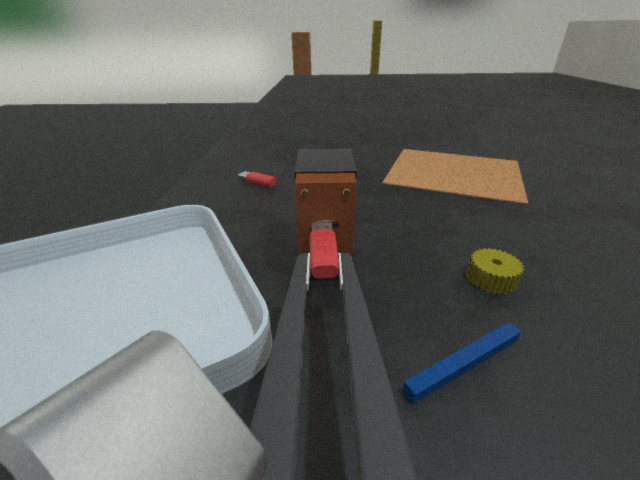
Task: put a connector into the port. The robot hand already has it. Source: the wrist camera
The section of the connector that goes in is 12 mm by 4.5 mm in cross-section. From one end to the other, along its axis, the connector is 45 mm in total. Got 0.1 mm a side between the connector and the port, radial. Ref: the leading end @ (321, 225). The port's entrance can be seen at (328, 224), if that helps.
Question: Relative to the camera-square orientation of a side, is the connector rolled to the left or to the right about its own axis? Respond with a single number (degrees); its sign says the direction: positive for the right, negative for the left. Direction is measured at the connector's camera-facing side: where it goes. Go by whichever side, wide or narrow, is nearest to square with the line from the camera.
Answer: 3
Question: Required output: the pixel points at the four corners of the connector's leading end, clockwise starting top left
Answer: (311, 222), (331, 222), (331, 228), (311, 229)
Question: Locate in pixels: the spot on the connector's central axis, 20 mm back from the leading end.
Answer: (323, 243)
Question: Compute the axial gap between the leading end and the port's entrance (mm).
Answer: 0.4
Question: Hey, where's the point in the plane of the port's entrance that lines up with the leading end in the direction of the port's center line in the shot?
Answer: (321, 225)
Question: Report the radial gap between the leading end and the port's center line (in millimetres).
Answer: 4.1
